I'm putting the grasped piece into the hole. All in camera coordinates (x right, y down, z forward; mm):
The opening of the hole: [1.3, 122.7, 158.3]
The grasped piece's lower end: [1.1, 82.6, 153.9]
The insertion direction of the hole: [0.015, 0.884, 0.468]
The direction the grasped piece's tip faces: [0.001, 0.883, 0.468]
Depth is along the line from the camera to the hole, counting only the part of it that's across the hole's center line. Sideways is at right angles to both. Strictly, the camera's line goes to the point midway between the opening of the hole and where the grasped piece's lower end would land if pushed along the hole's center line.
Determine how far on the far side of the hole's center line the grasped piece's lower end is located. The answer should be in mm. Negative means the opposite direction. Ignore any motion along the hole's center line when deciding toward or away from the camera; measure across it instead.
15
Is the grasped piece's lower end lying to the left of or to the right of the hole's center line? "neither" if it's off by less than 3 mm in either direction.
neither
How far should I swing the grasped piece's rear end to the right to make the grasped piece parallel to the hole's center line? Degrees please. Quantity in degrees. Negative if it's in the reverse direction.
-1
